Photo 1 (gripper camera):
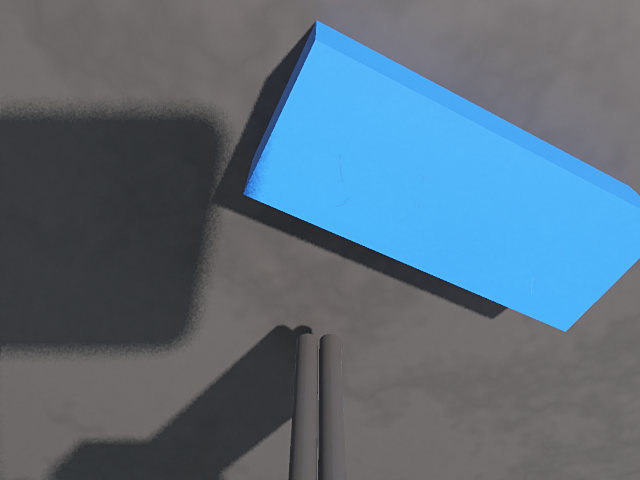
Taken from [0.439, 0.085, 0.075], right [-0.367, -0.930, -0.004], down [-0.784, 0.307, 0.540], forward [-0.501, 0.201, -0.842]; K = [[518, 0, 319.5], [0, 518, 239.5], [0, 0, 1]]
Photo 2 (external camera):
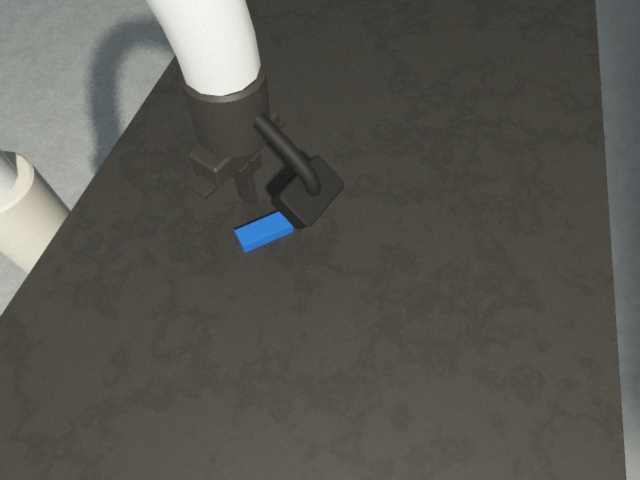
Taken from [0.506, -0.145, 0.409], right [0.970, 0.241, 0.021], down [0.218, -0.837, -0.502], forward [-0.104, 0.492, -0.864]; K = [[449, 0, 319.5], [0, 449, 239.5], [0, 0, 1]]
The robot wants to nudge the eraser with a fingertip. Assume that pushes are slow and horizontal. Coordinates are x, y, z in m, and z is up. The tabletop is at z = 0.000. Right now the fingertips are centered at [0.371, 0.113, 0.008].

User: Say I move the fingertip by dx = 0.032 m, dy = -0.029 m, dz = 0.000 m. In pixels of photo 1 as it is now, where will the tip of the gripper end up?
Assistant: [425, 182]

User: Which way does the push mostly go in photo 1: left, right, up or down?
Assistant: up

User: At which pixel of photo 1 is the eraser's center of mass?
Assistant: [452, 190]

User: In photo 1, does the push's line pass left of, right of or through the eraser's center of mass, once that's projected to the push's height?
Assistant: Left of it

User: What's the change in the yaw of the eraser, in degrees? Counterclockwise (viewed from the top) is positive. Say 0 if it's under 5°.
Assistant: -37
